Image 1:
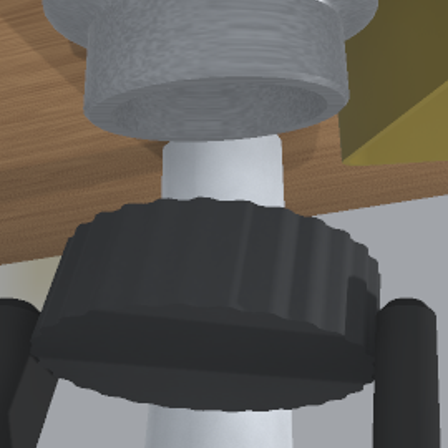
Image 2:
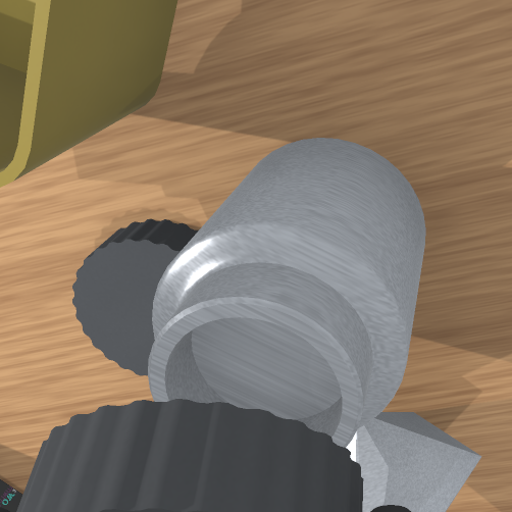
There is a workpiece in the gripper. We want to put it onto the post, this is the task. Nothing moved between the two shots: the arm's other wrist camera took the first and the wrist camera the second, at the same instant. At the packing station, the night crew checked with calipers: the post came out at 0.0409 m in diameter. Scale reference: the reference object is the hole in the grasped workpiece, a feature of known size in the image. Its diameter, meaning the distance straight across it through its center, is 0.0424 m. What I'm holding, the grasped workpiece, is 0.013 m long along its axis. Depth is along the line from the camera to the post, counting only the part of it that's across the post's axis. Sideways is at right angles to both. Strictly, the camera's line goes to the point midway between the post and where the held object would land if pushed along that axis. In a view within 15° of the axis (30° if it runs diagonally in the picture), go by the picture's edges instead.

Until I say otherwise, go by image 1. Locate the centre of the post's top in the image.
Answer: (223, 113)

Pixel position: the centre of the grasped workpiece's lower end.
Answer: (228, 272)

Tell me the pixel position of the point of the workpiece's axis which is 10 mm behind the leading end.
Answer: (214, 342)

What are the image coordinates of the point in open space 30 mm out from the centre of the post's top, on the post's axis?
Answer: (226, 318)

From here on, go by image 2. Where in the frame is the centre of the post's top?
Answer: (252, 395)

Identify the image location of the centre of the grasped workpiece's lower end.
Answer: (206, 476)

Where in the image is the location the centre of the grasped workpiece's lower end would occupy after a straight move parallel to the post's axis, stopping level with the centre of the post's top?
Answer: (254, 377)

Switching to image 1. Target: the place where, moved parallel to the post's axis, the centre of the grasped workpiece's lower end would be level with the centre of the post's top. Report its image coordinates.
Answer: (225, 120)

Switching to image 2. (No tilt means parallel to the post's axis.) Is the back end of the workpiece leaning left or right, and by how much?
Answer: Right, 15°

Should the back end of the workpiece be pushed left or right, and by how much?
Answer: Left, 15°

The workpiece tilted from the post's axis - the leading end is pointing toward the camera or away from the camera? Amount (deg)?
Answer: toward, 18°

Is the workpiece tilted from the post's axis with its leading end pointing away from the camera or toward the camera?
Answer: toward

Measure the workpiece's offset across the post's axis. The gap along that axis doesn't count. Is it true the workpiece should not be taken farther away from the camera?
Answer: No

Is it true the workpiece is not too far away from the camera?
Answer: Yes

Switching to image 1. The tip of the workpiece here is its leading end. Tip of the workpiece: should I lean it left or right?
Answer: Left.

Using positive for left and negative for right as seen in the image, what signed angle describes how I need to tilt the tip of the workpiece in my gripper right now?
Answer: 11°

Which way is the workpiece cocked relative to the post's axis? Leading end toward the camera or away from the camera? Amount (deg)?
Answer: away, 20°

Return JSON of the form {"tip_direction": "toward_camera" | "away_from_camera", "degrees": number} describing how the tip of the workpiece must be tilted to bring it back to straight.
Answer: {"tip_direction": "toward_camera", "degrees": 20}
